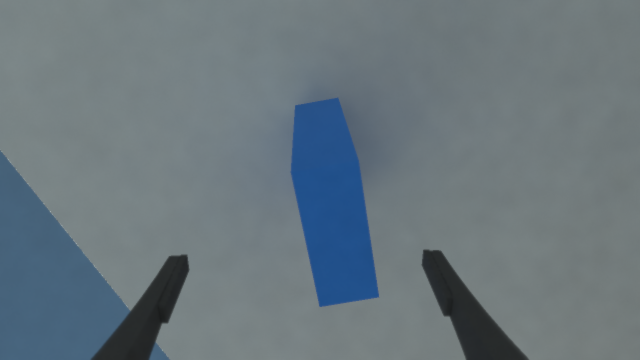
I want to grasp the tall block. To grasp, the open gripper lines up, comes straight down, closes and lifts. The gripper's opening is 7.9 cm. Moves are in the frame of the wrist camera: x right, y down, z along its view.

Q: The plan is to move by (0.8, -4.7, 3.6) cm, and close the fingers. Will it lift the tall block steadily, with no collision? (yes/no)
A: no
